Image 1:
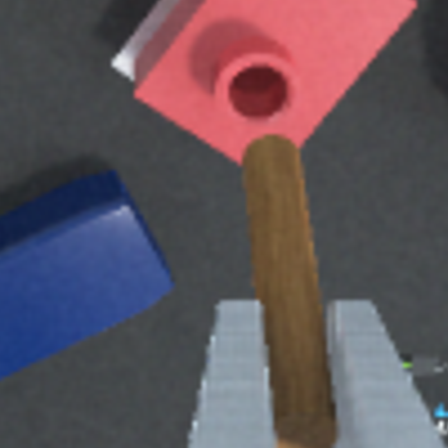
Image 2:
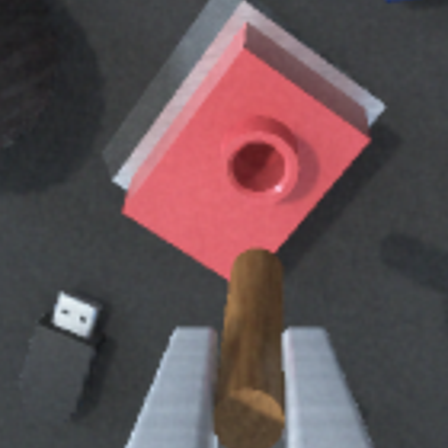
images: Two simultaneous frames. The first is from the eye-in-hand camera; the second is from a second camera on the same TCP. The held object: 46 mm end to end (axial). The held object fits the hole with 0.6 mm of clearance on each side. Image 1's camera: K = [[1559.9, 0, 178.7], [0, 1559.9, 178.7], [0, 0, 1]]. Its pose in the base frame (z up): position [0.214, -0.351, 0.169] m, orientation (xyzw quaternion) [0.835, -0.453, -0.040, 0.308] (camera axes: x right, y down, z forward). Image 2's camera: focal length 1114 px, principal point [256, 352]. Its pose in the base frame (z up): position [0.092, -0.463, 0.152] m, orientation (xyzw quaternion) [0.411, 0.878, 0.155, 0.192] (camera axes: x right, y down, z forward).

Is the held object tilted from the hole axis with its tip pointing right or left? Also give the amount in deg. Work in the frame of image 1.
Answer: Right, 3°
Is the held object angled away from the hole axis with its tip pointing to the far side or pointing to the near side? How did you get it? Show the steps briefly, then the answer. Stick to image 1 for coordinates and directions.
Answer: If it were straight, the held object would be seen about 26° from end-on
It's seen about 37° from end-on
Its back end leans 37 - 26 = 11° to the far side, so its tip points to the near side
So: Near side
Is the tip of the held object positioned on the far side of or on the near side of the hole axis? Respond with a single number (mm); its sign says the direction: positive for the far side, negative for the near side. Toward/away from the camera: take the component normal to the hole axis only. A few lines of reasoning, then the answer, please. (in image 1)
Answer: Image 1: tip at [271, 157], hole at [258, 94]
Image 2: tip at [257, 273], hole at [258, 169]
Let g be the gap along the axis, d the offset away from image 1's camera, and s the offset to the right in image 1
s ≈ 0.1 mm
In image 1 it looks 8.0 mm out along the axis: 0.41 g + 0.91 d = 8.0
In image 2 it looks 13.9 mm out along the axis: 0.42 g - 0.88 d + 0.23 s = 13.9
Solving: g = 26.5 mm, d = -3.1 mm
So: -3.1
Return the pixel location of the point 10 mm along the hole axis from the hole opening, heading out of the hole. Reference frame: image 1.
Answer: [264, 124]
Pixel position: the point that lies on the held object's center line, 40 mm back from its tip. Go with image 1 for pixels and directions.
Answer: [298, 390]
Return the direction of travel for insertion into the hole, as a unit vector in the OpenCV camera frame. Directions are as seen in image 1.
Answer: [-0.03, -0.45, 0.89]
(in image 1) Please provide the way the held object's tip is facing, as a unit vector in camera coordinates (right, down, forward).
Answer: [-0.02, -0.61, 0.79]
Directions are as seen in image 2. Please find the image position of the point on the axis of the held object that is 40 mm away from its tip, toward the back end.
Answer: [249, 395]
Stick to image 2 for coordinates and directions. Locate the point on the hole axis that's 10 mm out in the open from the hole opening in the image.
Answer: [256, 197]
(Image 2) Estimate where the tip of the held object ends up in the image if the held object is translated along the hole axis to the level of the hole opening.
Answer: [261, 187]
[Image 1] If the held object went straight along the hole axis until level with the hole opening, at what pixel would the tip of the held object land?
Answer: [255, 74]
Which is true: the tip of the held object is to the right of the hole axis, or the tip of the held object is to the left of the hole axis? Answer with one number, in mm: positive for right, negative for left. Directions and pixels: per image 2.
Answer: +0.7
